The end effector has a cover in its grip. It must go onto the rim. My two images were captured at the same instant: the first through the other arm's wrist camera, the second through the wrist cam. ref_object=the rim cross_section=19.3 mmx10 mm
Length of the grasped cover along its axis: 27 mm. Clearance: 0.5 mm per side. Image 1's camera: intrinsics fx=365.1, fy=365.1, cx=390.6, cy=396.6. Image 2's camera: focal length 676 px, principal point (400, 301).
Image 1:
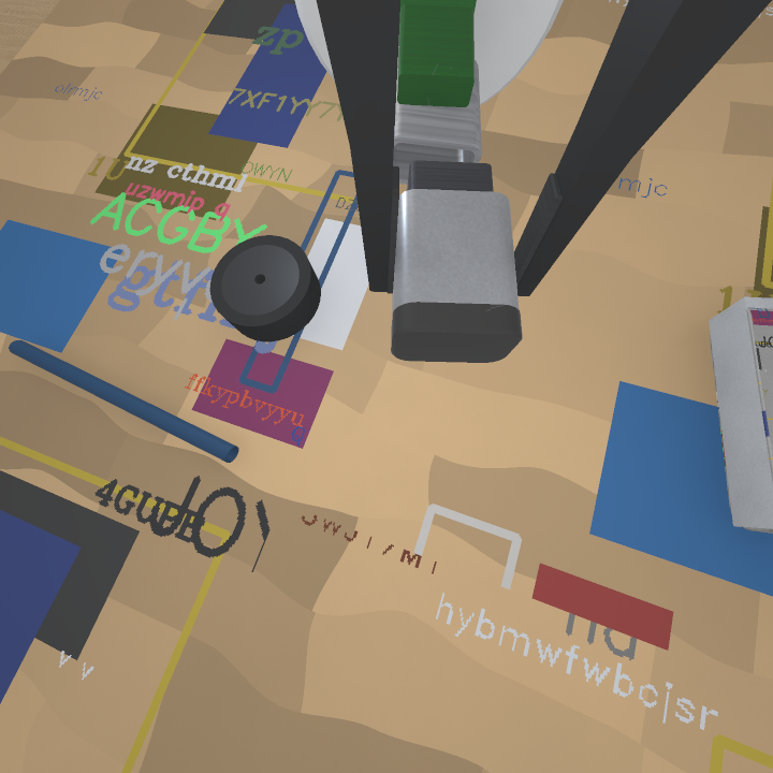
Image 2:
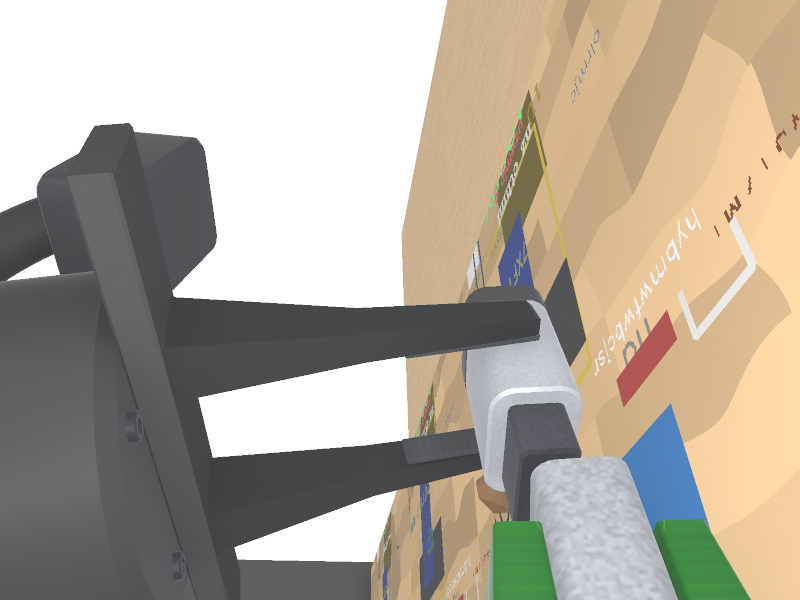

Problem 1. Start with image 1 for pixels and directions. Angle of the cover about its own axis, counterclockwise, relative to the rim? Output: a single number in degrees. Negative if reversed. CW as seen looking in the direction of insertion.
4
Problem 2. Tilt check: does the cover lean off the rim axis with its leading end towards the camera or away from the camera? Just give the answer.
Away
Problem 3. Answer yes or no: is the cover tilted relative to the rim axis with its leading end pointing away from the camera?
Yes
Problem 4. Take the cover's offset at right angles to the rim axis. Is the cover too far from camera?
Yes
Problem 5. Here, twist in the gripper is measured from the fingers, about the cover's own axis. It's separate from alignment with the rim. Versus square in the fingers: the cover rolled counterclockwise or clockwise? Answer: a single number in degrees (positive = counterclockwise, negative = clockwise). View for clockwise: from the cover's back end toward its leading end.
5
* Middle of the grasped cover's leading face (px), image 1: (431, 165)
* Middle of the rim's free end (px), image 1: (447, 180)
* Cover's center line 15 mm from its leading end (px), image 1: (431, 118)
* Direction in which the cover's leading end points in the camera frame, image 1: [-0.02, 0.98, -0.22]
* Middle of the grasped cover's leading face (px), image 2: (576, 509)
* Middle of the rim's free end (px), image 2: (545, 490)
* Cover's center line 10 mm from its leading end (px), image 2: (591, 566)
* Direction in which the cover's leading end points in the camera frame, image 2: [0.00, -0.55, 0.83]
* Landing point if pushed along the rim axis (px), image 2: (564, 474)
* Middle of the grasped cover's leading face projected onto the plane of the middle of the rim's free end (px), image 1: (431, 188)
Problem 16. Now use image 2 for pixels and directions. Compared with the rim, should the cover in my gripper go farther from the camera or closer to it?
It should go farther from the camera.
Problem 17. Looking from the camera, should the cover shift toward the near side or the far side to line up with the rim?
Far side
